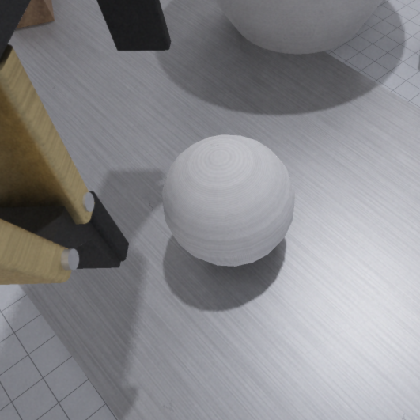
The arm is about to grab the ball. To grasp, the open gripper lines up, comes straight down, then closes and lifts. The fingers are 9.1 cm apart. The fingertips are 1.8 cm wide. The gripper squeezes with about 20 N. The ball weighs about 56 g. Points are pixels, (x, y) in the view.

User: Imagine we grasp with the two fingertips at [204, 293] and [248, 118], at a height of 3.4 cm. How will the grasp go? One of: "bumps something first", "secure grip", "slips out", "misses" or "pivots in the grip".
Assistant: secure grip
